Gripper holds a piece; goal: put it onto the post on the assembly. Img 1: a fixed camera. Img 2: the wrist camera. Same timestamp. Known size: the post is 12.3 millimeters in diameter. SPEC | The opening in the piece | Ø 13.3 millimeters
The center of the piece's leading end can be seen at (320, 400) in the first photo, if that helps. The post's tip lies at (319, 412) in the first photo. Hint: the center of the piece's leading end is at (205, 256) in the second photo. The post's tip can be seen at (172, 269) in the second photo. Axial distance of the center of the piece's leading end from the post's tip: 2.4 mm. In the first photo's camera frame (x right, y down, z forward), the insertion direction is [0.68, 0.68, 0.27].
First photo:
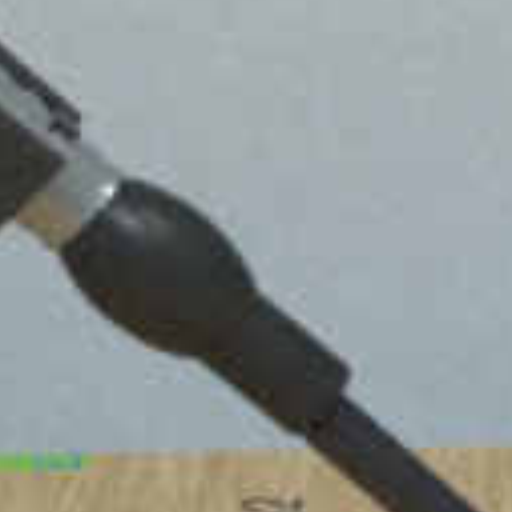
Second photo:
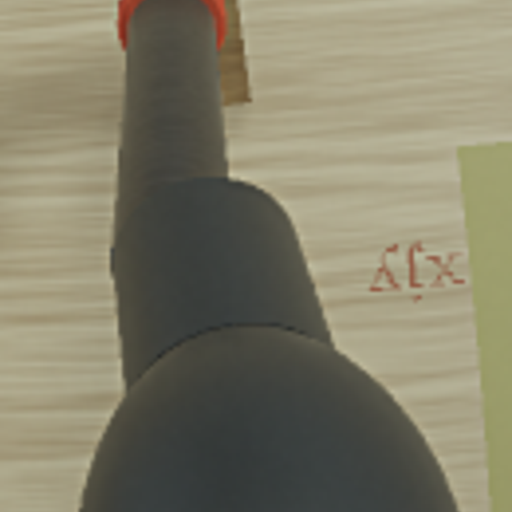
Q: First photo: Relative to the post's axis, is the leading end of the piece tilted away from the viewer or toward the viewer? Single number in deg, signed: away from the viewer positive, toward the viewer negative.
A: 5

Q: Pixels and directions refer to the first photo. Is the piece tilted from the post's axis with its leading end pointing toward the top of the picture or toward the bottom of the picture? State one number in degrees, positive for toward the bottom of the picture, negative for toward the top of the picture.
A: -2

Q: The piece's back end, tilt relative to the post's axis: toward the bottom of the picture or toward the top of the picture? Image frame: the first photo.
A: Down

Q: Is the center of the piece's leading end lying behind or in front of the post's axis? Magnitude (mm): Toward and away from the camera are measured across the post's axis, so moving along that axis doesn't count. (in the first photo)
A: 3.9 mm in front

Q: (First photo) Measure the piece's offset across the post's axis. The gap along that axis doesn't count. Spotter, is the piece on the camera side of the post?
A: Yes
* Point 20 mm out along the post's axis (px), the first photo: (245, 347)
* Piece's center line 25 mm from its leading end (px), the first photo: (225, 323)
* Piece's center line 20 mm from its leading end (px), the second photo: (232, 382)
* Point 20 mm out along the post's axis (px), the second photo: (172, 393)
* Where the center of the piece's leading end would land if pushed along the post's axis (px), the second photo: (204, 243)
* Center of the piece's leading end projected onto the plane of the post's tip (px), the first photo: (329, 408)
